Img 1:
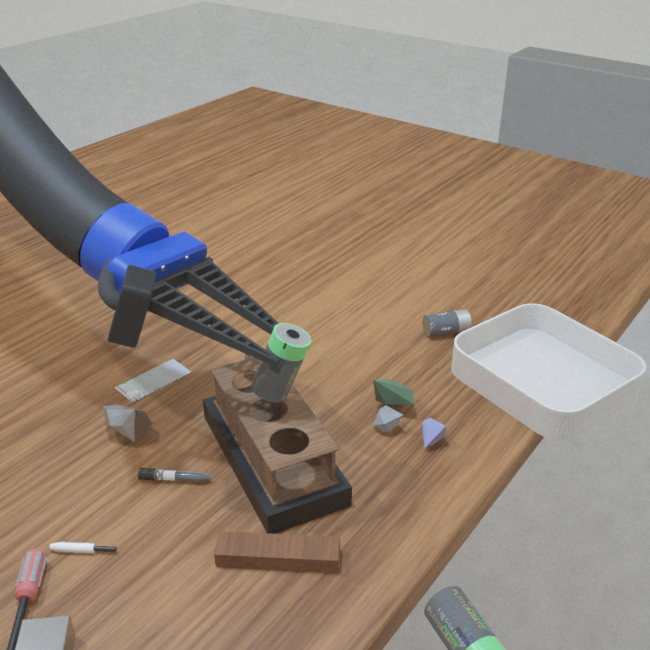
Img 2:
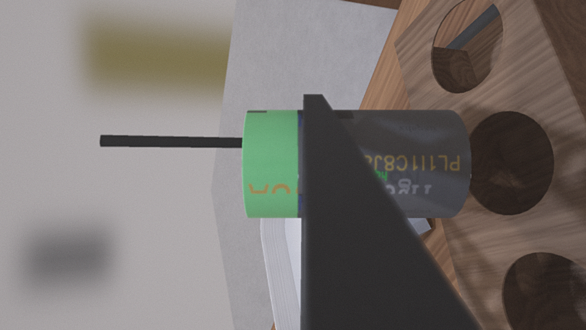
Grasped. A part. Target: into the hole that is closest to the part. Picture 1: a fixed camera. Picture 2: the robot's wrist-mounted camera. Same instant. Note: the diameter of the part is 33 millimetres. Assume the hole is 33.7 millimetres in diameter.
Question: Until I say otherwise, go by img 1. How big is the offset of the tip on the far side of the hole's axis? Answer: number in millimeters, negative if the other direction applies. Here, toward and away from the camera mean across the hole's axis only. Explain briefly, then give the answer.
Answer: Img 1: tip at (269, 390), hole at (268, 408)
Img 2: tip at (447, 164), hole at (500, 163)
Let g be the gap along the axis, d the offset away from img 1's camera, and s the offset to the right in img 1
s ≈ 1.1 mm
In img 1 it looks 16.2 mm out along the axis: 0.78 g + 0.63 d = 16.2
In img 2 it looks 0.1 mm across the axis (down is positive): 1.0 d + 0.01 s = 0.1
Solving: g = 20.7 mm, d = 0.1 mm
Final answer: 0.1
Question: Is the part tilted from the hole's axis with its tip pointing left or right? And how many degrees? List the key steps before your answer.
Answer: Tip at (269, 390)
50 mm back along its center line: (288, 345)
If it were straight, that would be at (266, 342)
The difference has a component of 21.4 px right
At about 1.2 px/mm, that's 21.4 / 1.2 = 17.8 mm
Its rear end leans asin(17.8 / 50) = 21° that way, so its tip points left
Final answer: Left, 21 deg
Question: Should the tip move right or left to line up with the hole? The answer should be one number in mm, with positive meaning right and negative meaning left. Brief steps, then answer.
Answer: Tip at (269, 390), hole at (268, 408)
Gap along the axis ≈ 20.8 mm
Pushed straight in, it lands at (270, 408)
Its miss has a component of 1.3 px right
Scale that way ≈ 1.14 px/mm
Offset = 1.3 / 1.14 = 1.1 mm
Final answer: -1.1
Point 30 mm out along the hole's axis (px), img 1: (267, 381)
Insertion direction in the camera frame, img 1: [0.00, 0.84, 0.55]
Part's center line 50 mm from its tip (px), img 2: (284, 164)
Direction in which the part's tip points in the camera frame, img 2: [1.00, 0.00, 0.00]
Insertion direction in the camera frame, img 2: [0.93, -0.01, 0.36]
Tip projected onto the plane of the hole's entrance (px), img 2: (497, 163)
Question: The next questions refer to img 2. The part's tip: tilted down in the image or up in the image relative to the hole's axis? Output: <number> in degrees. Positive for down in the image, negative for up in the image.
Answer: 0
